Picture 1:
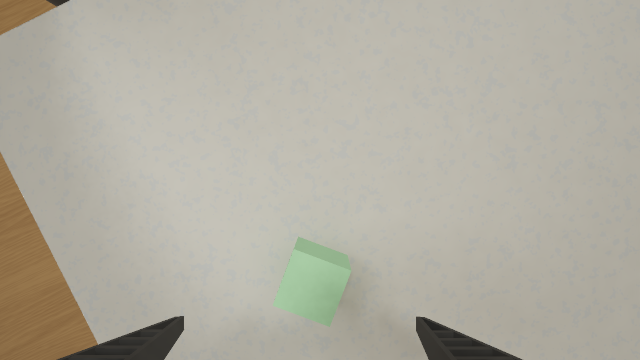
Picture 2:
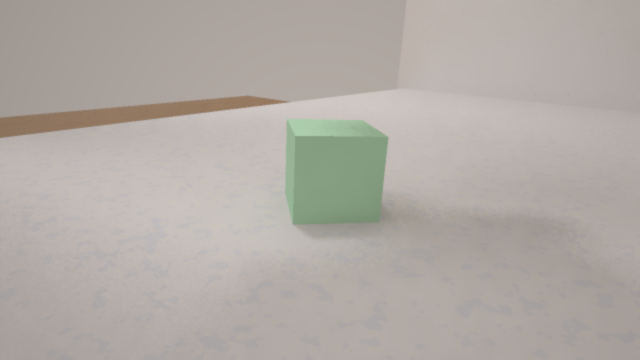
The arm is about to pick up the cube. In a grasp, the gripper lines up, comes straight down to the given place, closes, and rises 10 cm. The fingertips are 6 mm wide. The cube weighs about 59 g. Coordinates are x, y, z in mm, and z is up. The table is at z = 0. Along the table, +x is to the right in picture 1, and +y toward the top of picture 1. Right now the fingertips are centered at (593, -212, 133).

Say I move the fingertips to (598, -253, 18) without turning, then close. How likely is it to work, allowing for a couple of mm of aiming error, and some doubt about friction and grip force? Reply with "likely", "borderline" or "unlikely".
unlikely

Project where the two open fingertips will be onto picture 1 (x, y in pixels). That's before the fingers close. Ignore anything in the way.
(252, 308) and (381, 308)

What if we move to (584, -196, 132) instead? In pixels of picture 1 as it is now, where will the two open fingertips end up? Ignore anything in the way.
(161, 281) and (394, 282)

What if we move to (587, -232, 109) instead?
(190, 340) and (389, 341)

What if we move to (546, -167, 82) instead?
(130, 198) and (303, 197)

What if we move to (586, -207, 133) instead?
(165, 308) and (397, 309)

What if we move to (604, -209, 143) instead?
(201, 327) and (451, 327)

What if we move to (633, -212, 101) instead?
(290, 294) and (481, 294)

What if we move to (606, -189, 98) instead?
(236, 246) and (425, 246)
